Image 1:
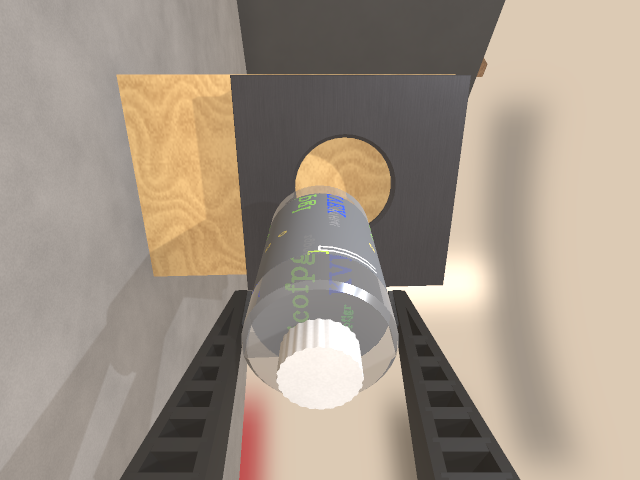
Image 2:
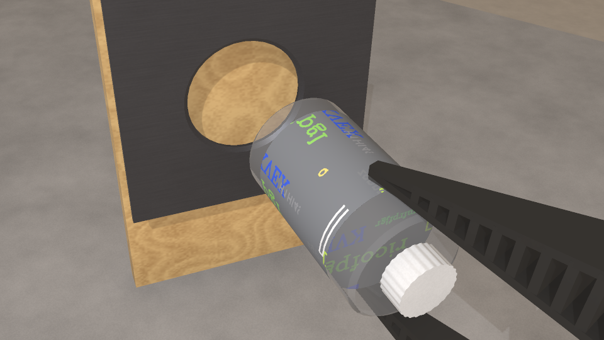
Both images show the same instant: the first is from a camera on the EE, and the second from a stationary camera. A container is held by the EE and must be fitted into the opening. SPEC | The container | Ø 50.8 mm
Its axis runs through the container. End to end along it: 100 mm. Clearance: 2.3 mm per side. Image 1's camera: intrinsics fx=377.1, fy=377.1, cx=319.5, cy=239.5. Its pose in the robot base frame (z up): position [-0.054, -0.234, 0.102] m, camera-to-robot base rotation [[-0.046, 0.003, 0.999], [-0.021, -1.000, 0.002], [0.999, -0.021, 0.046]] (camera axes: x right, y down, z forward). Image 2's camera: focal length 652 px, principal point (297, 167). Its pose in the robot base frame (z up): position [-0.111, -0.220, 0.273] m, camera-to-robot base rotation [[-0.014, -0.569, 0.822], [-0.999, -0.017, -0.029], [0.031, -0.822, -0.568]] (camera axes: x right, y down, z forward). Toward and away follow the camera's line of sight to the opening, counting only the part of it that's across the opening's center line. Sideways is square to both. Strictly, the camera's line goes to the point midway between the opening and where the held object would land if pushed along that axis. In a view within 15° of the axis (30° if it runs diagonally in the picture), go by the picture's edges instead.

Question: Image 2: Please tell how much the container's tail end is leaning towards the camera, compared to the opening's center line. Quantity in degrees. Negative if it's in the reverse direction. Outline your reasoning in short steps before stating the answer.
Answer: Leading end at (297, 144)
50 mm back along its center line: (354, 208)
If it were straight, that would be at (345, 206)
The difference has a component of 7.9 px away from the camera
At about 1.69 px/mm, that's 7.9 / 1.69 = 4.7 mm
Its tail end leans asin(4.7 / 50) = 5° that way, so its leading end points towards the camera
Answer: -5
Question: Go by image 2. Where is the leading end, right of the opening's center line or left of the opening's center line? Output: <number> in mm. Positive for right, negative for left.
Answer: 6.3
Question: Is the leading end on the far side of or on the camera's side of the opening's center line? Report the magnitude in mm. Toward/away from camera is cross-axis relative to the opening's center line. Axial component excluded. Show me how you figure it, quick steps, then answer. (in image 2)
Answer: Image 2: leading end at (297, 144), opening at (246, 98)
Image 1: leading end at (320, 230), opening at (343, 188)
Let g be the gap along the axis, d the offset away from image 2's camera, and s the offset to the right in image 2
s ≈ 6.3 mm
In image 2 it looks 30.9 mm out along the axis: 0.55 g + 0.83 d - 0.02 s = 30.9
In image 1 it looks -20.5 mm across the axis (right is positive): -0.99 d + 0.11 s = -20.5
Solving: g = 24.1 mm, d = 21.4 mm
Answer: 21.4 mm to the far side
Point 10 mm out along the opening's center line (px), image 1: (345, 192)
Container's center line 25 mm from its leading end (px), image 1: (320, 253)
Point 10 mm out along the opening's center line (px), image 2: (253, 108)
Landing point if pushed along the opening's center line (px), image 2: (278, 119)
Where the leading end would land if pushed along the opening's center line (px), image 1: (317, 216)
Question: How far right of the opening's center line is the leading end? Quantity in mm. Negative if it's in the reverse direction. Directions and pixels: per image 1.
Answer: -18.8
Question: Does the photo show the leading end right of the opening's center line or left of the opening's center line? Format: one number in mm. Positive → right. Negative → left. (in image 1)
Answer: -18.8
